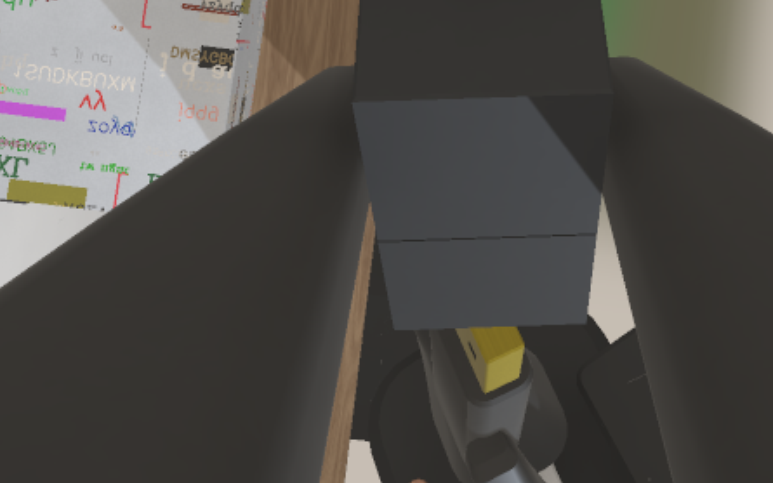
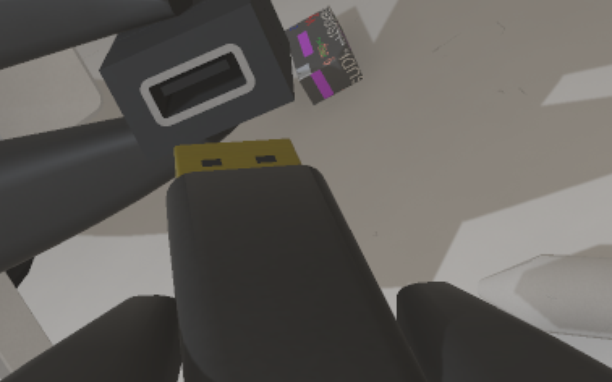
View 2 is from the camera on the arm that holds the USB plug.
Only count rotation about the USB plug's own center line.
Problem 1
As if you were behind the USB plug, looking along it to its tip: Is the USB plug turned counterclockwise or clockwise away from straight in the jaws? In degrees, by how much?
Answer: 1.9° clockwise
